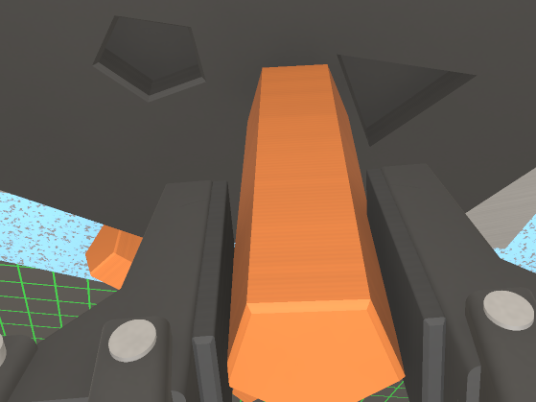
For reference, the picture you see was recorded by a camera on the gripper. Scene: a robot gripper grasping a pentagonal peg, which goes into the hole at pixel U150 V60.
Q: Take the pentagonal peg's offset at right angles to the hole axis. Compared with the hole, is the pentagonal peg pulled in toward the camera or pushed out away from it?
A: Pushed out
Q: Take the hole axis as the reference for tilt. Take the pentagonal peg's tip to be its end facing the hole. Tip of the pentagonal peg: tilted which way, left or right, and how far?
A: 2.5° to the right
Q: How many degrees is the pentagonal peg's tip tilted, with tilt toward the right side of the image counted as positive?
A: 2.5°
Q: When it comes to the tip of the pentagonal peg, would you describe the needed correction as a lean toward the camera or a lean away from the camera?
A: Toward
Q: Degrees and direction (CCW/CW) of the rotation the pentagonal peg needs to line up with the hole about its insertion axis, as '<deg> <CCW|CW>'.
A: 14.7 CW
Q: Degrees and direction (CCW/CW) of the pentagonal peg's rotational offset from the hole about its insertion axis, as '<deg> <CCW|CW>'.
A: 14.7 CCW
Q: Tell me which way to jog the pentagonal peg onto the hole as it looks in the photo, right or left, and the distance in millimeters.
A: Left, 33 millimeters
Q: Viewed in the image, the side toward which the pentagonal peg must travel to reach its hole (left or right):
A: Left
